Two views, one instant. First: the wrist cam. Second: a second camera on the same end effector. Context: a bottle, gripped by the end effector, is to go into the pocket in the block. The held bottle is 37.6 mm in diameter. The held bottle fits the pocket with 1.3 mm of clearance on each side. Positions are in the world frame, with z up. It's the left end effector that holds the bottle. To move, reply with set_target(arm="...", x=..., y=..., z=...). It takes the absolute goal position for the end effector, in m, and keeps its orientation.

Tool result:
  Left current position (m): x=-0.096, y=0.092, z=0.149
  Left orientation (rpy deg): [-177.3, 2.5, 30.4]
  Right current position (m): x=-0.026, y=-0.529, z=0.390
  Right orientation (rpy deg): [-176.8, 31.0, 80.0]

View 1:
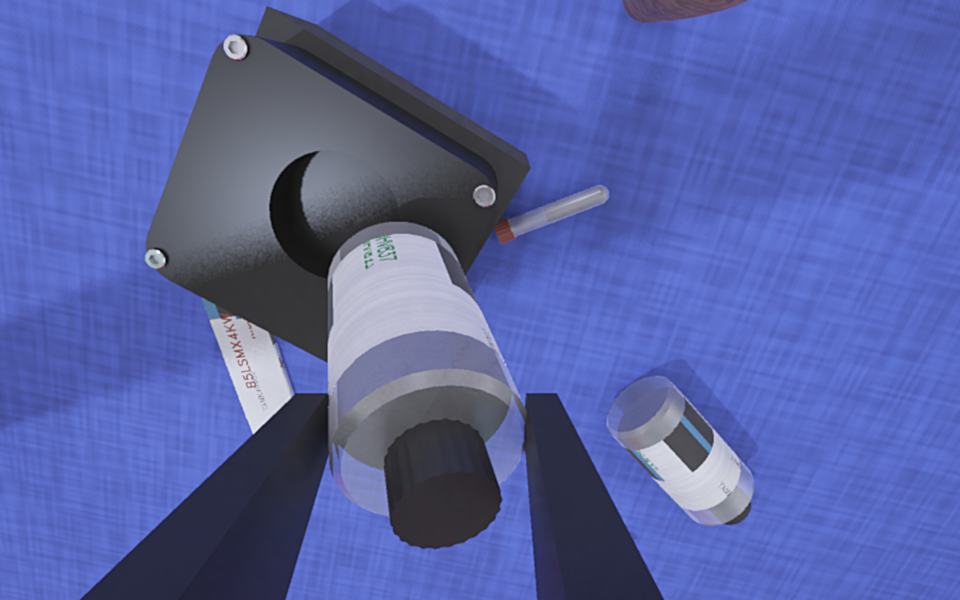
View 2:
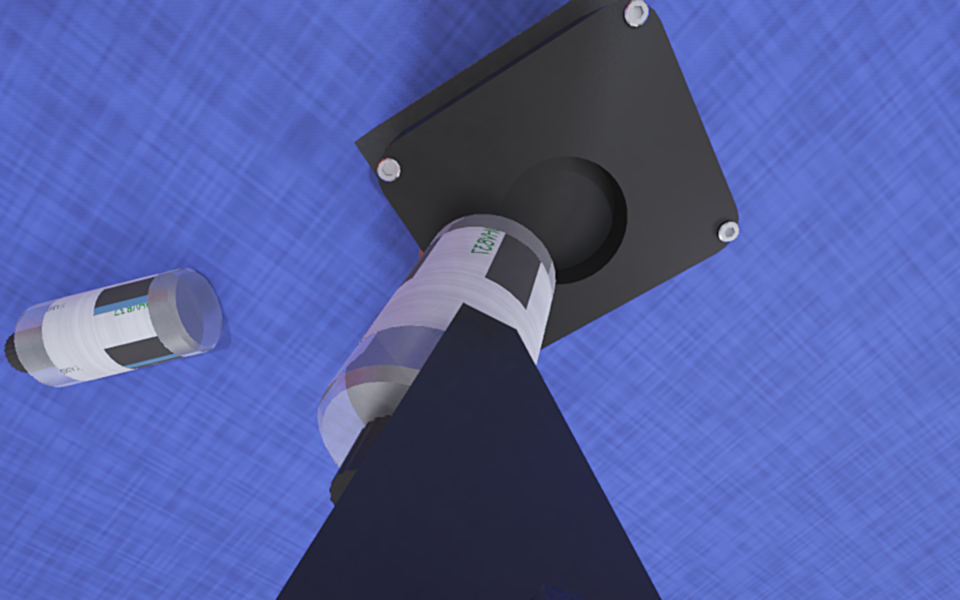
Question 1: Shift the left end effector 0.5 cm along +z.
set_target(arm="left", x=-0.096, y=0.092, z=0.154)
